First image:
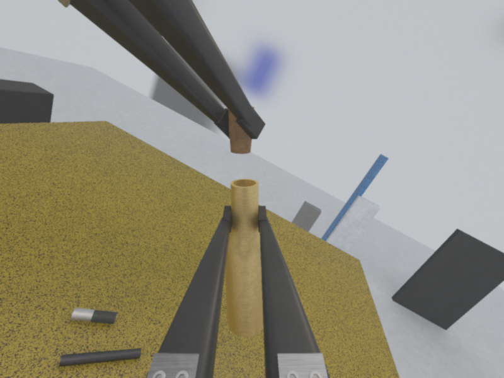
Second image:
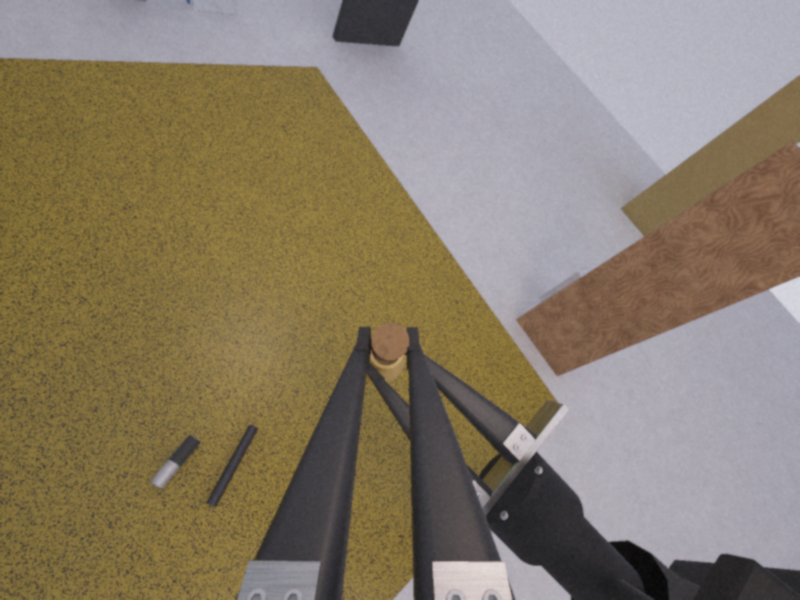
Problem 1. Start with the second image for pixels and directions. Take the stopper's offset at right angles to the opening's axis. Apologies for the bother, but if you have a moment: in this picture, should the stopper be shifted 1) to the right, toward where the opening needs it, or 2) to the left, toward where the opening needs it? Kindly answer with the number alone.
1
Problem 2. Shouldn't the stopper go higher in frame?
Yes
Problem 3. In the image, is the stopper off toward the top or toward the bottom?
Bottom
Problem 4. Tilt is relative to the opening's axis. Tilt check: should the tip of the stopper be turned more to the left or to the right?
right
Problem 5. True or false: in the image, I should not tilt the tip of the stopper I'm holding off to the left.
True
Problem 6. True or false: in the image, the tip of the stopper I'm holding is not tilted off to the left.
False
